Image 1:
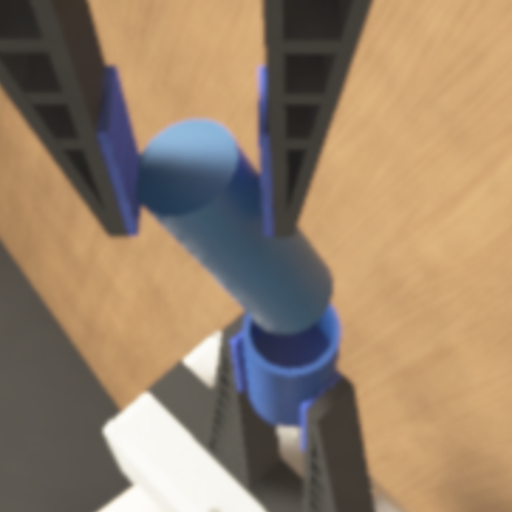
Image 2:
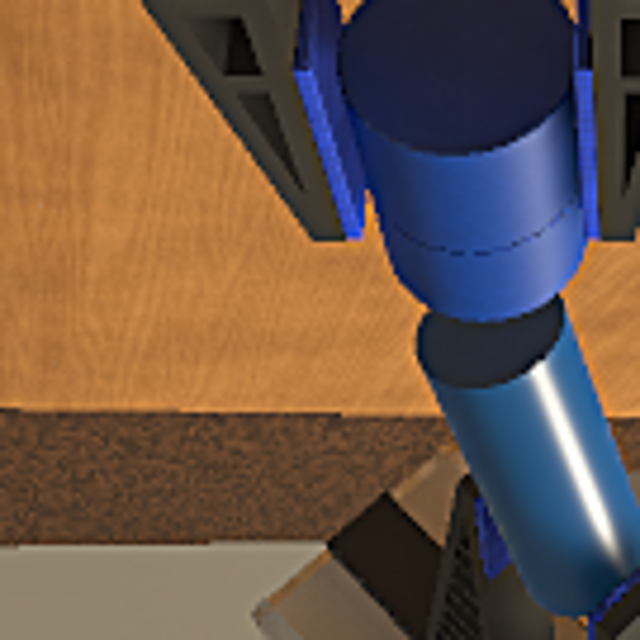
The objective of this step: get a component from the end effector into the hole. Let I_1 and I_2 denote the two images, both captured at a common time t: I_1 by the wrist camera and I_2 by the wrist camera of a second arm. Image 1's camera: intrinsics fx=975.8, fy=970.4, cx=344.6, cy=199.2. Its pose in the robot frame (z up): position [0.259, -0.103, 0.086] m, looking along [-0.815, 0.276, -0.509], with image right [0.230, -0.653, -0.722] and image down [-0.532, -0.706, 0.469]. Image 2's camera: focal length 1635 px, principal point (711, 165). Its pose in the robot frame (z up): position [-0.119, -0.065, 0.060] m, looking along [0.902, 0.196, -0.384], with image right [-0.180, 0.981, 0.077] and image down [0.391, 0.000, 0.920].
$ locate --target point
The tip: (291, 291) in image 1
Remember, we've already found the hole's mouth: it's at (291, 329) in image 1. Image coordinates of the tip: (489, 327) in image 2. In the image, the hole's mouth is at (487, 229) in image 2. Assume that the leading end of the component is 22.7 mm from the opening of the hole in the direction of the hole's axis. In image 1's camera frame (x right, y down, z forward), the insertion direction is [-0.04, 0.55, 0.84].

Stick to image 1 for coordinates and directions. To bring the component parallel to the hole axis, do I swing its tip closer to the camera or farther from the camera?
closer
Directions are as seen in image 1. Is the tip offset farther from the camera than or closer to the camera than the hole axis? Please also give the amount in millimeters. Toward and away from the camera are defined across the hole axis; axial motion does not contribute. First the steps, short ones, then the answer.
Image 1: tip at (291, 291), hole at (291, 329)
Image 2: tip at (489, 327), hole at (487, 229)
Let g be the gap along the axis, d the offset away from image 1's camera, and s the offset to the right in image 1
s ≈ 0.0 mm
In image 1 it looks 8.0 mm out along the axis: 0.43 g + 0.9 d = 8.0
In image 2 it looks 12.0 mm out along the axis: 0.49 g - 0.47 d - 0.73 s = 12.0
Solving: g = 22.6 mm, d = -1.9 mm
Final answer: closer, 1.9 mm
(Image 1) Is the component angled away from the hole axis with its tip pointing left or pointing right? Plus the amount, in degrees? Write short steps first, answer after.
Tip at (291, 291)
50 mm back along its center line: (189, 173)
If it were straight, that would be at (288, 154)
The difference has a component of 99.7 px left
At about 5.93 px/mm, that's 99.7 / 5.93 = 16.8 mm
Its back end leans asin(16.8 / 50) = 20° that way, so its tip points right
Final answer: right, 20 deg
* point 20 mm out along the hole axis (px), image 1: (291, 289)
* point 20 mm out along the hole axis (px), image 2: (500, 308)
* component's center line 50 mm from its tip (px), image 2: (583, 550)
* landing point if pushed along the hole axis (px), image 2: (474, 240)
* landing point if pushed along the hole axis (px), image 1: (291, 337)
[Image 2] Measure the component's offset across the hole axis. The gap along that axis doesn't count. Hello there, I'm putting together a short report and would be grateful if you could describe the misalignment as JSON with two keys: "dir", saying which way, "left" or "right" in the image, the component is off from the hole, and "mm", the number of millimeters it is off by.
{"dir": "left", "mm": 1.6}
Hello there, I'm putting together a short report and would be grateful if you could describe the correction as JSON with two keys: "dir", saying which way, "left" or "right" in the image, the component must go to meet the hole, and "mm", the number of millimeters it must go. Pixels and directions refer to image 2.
{"dir": "right", "mm": 1.6}
